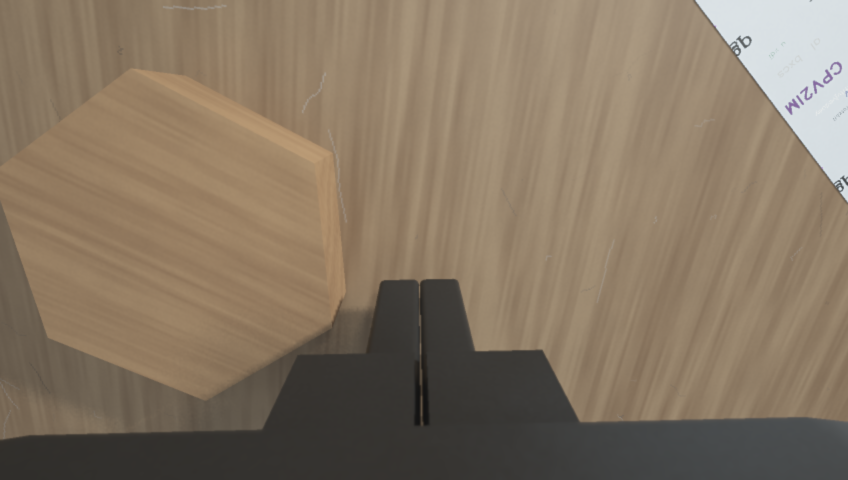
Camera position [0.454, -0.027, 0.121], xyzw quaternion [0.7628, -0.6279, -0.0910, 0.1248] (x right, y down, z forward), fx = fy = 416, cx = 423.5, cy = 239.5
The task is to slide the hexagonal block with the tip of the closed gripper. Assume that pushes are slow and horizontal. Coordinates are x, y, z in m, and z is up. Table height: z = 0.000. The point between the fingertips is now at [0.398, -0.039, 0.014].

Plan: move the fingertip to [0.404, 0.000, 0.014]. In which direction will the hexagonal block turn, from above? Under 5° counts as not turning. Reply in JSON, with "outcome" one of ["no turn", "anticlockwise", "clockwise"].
{"outcome": "no turn"}

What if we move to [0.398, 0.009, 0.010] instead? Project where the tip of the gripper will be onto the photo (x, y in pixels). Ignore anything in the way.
[256, 280]

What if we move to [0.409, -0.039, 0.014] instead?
[427, 281]

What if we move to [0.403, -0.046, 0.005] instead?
[446, 292]
